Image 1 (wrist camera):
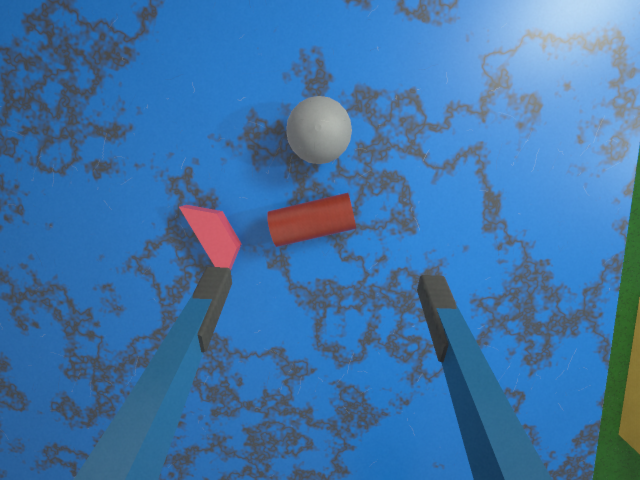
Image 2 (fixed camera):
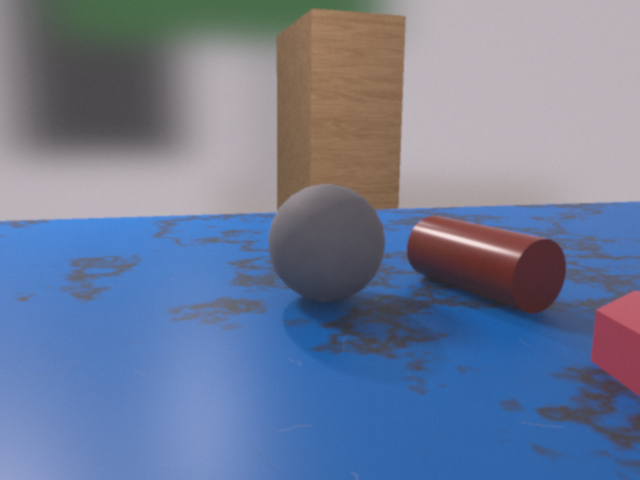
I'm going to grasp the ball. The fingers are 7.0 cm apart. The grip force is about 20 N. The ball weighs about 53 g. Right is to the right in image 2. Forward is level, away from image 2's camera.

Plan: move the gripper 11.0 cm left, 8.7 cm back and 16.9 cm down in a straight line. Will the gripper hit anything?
No.
